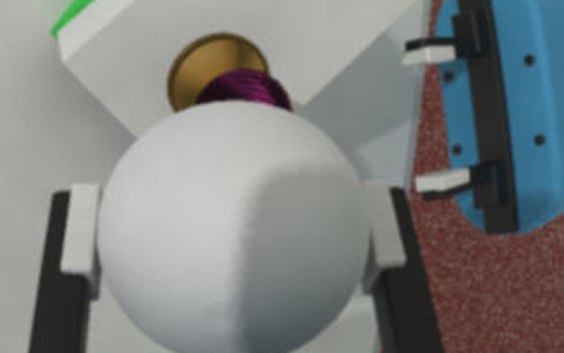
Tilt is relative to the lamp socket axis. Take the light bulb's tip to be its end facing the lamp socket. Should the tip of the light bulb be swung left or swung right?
It should be swung left.
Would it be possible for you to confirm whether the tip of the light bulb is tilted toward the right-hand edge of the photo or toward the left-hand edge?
It is tilted toward the right-hand edge.
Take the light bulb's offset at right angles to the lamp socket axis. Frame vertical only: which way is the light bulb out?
Toward the top
